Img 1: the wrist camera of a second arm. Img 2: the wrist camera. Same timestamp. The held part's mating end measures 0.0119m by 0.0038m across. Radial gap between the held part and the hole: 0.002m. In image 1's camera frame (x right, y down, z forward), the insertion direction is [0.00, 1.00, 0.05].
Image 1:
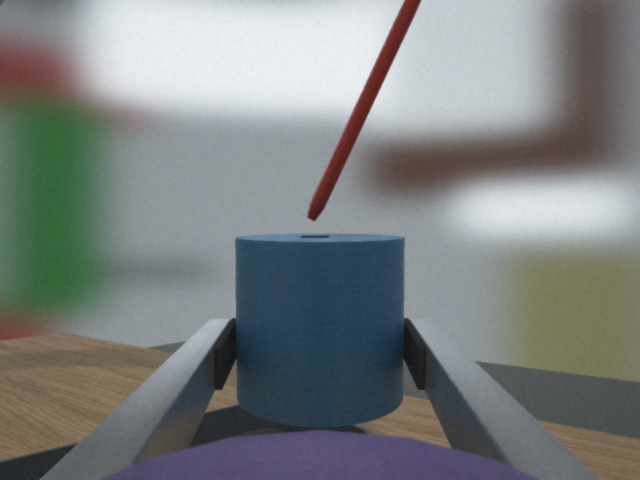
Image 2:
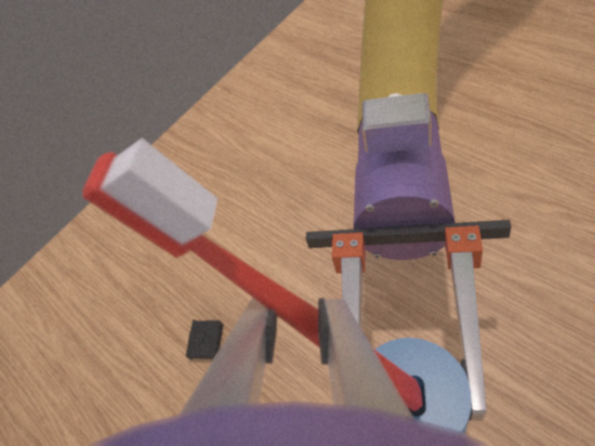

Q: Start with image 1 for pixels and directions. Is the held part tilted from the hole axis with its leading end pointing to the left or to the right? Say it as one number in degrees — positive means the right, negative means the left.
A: -25

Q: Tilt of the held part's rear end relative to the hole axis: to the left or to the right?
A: Right

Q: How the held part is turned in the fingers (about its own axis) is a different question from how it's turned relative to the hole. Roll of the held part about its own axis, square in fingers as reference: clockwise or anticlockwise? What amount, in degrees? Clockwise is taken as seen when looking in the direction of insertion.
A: 3° clockwise

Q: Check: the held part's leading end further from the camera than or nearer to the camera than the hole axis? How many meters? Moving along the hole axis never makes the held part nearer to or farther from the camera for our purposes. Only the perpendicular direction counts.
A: 0.0022 m further

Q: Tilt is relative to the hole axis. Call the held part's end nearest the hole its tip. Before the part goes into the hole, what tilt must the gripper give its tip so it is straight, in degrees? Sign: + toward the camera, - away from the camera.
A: +3°

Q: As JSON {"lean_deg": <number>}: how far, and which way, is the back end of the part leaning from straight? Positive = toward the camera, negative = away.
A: {"lean_deg": 3}
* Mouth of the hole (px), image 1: (315, 236)
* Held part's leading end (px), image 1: (310, 218)
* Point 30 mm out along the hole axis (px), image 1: (315, 123)
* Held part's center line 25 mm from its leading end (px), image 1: (350, 134)
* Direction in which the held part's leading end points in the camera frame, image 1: [-0.42, 0.90, 0.09]
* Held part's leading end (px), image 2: (418, 397)
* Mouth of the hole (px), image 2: (415, 395)
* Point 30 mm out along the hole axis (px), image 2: (412, 368)
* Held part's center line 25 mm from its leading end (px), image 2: (385, 374)
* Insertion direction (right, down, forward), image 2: [0.22, 0.59, 0.77]
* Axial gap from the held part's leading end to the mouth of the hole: 0.0047 m
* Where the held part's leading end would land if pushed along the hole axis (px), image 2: (418, 401)
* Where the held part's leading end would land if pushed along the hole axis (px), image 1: (310, 236)

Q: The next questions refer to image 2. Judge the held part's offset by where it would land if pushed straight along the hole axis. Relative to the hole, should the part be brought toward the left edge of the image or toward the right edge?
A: It should be brought toward the left edge.

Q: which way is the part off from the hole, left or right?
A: right

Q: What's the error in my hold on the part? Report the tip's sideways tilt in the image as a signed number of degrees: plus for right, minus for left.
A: 25°

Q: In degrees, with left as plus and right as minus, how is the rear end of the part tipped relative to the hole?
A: +25°

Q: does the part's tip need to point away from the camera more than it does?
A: yes
